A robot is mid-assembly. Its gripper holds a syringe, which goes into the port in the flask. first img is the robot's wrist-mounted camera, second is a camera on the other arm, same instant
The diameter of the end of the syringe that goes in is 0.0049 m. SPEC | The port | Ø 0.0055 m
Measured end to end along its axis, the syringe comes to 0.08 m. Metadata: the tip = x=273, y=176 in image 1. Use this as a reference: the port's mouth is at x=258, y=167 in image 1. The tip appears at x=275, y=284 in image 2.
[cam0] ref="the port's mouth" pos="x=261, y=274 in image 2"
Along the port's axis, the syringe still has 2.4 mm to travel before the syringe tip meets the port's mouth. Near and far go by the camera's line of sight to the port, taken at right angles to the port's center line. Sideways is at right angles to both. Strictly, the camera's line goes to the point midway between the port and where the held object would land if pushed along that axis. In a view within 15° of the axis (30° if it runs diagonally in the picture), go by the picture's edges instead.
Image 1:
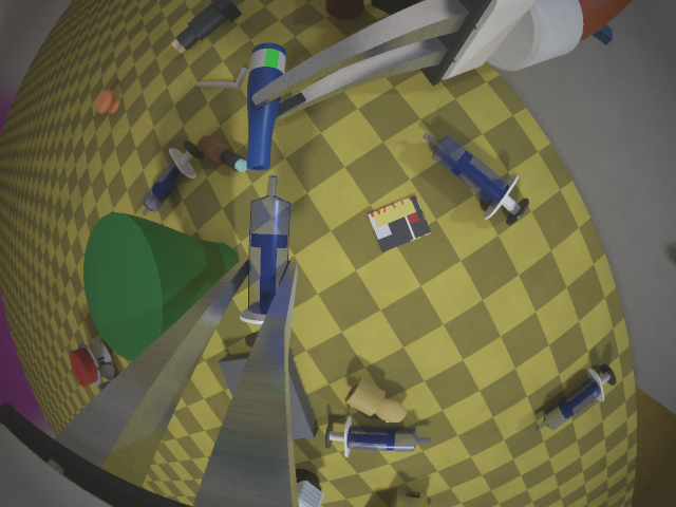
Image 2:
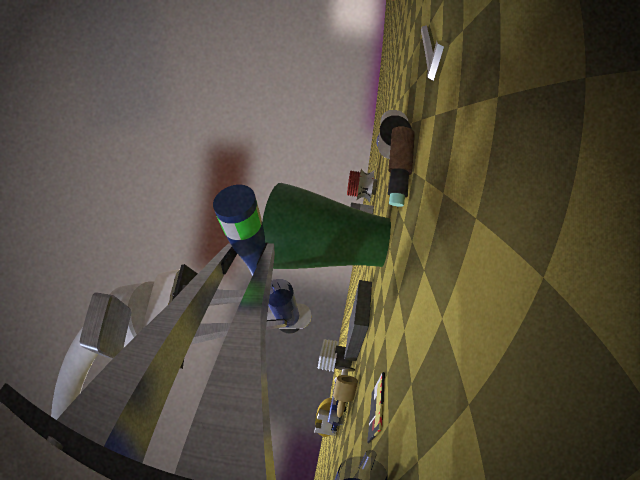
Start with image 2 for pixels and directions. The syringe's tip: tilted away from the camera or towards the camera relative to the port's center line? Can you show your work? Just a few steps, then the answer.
Tip at x=275, y=284
50 mm back along its center line: x=285, y=310
If it were straight, that would be at x=285, y=313
The difference has a component of 2.1 px away from the camera
At about 1.25 px/mm, that's 2.1 / 1.25 = 1.7 mm
Its back end leans asin(1.7 / 50) = 2° that way, so its tip points towards the camera
Answer: Towards
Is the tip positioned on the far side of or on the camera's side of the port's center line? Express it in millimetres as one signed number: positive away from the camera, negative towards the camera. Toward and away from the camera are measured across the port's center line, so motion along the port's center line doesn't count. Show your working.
Image 2: tip at x=275, y=284, port at x=261, y=274
Image 1: tip at x=273, y=176, port at x=258, y=167
Let g be the gap along the axis, d the offset away from image 2's camera, and s the offset to the right in image 2
s ≈ 5.4 mm
In image 2 it looks 8.2 mm out along the axis: 0.49 g - 0.87 d + 0.03 s = 8.2
In image 1 it looks 3.8 mm out along the axis: 0.97 g - 0.03 d + 0.24 s = 3.8
Solving: g = 2.3 mm, d = -7.9 mm
Answer: -7.9
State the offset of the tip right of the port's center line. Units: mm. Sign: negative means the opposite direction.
5.4
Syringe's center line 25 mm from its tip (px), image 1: x=269, y=229
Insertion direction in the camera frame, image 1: [0.01, -1.00, -0.06]
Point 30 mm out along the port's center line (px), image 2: x=270, y=294
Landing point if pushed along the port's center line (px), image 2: x=274, y=282
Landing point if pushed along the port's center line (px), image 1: x=273, y=171
